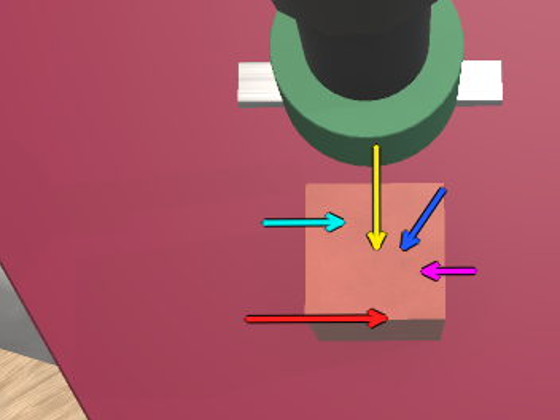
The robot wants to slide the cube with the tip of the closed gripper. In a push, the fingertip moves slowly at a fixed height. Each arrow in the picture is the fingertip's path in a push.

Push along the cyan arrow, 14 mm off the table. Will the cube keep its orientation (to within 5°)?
No.
